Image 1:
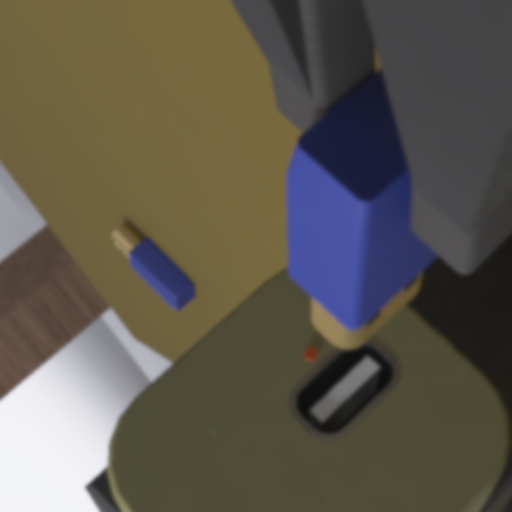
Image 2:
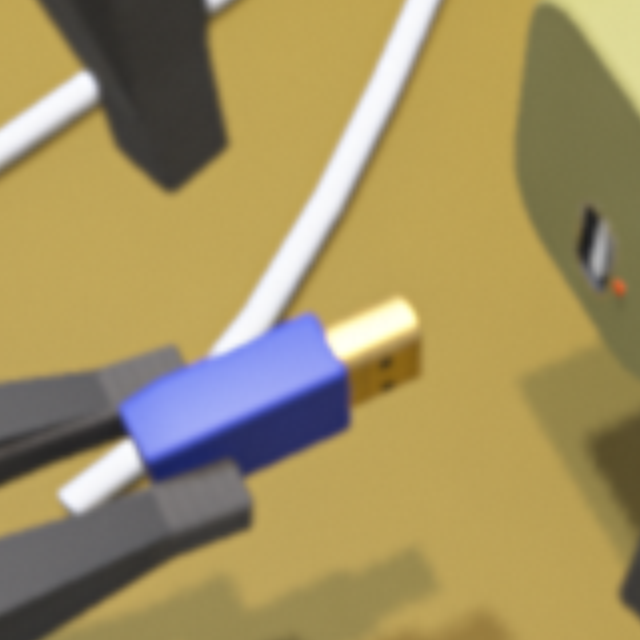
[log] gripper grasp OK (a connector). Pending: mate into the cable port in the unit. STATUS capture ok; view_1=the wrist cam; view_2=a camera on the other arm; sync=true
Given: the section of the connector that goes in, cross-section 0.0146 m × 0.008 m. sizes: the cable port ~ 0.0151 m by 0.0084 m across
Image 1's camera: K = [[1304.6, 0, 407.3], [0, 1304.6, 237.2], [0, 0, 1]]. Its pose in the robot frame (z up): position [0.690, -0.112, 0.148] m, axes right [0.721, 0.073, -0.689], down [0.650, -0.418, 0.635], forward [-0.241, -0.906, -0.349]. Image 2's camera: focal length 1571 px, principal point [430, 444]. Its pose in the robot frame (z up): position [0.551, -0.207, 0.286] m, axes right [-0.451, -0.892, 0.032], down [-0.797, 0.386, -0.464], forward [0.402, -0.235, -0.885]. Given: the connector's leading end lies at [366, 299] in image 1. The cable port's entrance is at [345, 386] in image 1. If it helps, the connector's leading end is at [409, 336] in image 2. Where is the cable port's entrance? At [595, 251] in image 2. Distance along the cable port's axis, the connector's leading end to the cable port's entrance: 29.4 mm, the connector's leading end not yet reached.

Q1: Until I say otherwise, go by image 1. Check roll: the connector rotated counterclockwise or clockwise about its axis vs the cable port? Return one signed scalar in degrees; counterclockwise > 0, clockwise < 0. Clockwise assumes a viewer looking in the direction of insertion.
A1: 0
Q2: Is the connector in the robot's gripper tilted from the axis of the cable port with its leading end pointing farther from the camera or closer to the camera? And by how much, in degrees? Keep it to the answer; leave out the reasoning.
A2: Closer, 2 degrees
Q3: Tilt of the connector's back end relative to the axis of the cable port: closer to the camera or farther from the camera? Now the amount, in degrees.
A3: Farther, 2 degrees
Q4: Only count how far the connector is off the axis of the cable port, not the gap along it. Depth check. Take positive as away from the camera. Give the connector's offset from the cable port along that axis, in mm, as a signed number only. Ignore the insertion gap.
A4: +1.9
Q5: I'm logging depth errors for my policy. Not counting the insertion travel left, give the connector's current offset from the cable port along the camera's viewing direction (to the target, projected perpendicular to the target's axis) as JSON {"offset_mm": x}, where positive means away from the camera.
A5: {"offset_mm": 1.9}
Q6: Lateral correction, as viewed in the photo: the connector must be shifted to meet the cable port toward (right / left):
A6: Left
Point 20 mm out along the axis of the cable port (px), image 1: [349, 338]
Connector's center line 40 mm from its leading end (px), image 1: [384, 129]
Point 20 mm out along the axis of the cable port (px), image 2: [470, 302]
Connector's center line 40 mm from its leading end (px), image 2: [145, 457]
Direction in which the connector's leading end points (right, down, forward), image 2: [0.88, -0.42, 0.22]
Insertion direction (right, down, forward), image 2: [0.89, -0.39, 0.23]
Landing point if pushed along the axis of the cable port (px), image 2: [593, 260]
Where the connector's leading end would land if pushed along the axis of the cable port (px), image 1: [357, 375]
